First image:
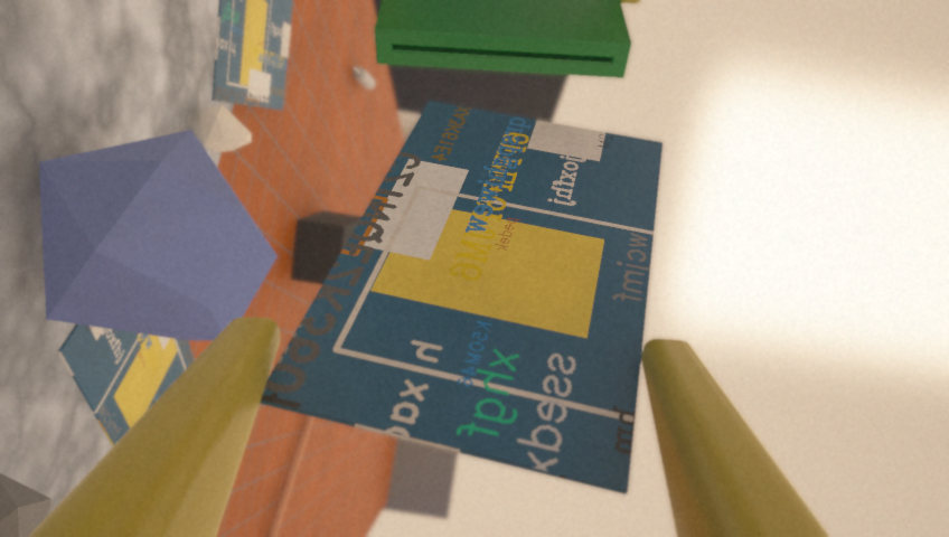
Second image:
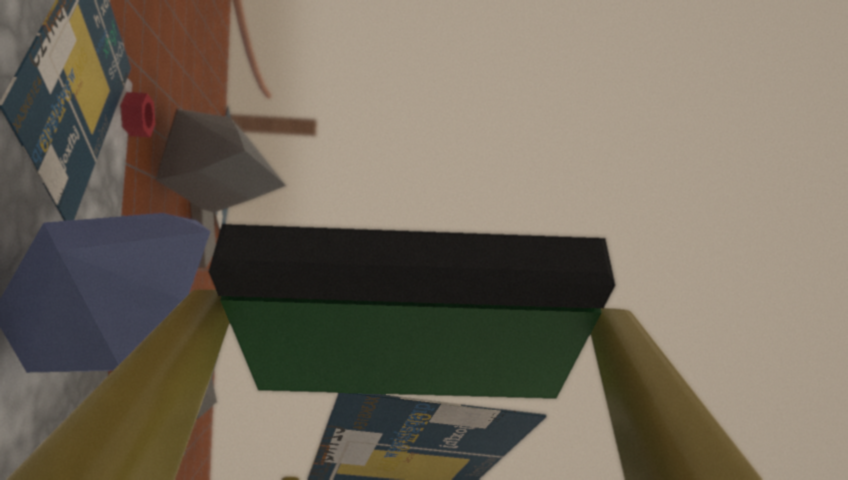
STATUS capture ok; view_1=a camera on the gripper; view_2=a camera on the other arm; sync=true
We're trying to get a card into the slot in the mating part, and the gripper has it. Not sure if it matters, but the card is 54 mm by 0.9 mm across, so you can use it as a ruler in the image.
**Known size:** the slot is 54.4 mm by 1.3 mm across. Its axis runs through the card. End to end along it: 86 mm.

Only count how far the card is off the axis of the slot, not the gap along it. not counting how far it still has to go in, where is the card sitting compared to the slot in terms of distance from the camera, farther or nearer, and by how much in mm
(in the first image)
farther, 4.8 mm
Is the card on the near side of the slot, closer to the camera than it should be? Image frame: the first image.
No
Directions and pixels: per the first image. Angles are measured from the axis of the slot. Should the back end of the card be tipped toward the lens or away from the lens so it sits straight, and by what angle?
Away from the lens, 2°
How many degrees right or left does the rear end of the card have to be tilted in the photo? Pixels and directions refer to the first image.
12° right.
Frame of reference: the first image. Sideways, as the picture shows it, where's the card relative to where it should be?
Too far right
